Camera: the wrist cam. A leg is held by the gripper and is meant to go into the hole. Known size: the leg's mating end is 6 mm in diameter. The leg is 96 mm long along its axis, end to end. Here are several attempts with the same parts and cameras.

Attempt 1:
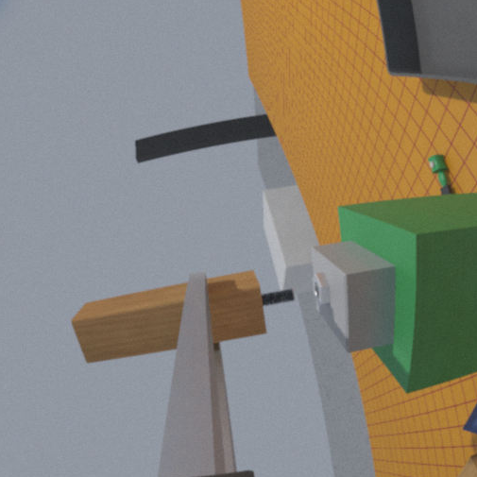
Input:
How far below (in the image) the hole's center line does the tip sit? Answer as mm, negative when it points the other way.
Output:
0.0
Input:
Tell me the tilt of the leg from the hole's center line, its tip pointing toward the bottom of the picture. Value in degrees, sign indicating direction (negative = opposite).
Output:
0

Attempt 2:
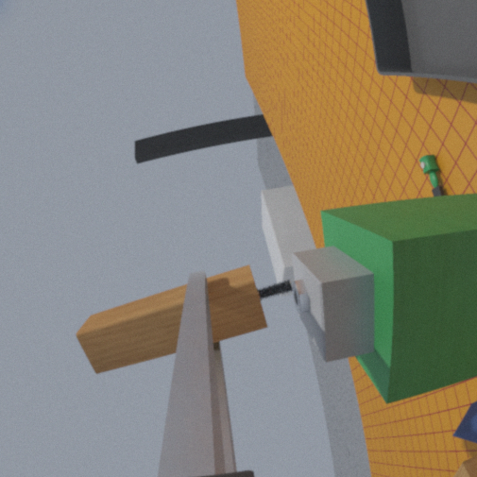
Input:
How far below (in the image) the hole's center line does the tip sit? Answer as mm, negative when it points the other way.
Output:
-5.7
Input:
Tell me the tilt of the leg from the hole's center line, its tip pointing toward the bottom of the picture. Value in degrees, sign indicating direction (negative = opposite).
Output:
-6
